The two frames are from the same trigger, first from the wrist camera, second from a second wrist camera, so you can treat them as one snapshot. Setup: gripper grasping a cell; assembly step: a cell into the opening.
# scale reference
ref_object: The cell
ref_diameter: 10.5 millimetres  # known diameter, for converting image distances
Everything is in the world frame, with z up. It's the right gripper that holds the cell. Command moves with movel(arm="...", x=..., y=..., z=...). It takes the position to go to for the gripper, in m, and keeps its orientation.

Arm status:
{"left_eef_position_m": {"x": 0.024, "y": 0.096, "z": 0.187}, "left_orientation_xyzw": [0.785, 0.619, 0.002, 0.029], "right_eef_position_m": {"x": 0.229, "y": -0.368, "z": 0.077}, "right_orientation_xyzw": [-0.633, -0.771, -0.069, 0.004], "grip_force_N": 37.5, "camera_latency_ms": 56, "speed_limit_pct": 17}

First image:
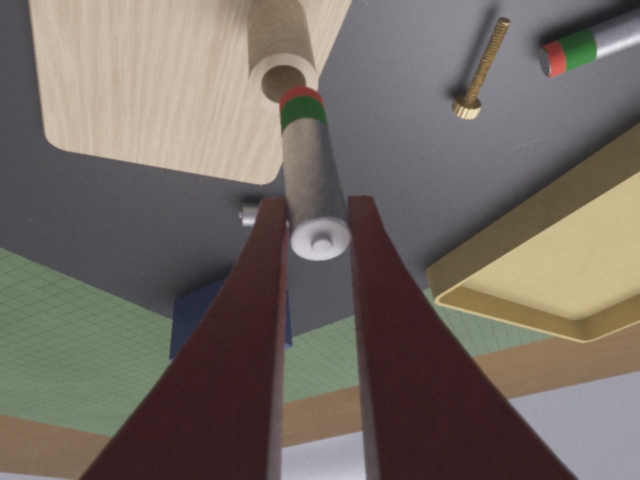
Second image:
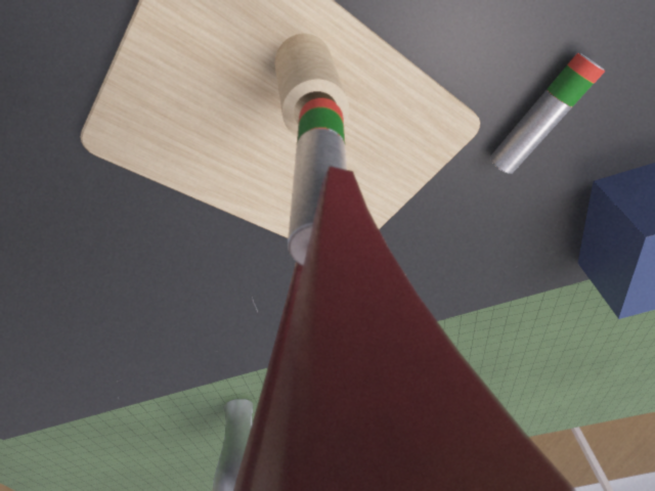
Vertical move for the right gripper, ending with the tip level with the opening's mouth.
movel(arm="right", x=0.229, y=-0.368, z=0.067)

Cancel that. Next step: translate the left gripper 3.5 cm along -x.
movel(arm="left", x=-0.011, y=0.096, z=0.187)

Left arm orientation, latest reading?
[0.785, 0.619, 0.002, 0.029]
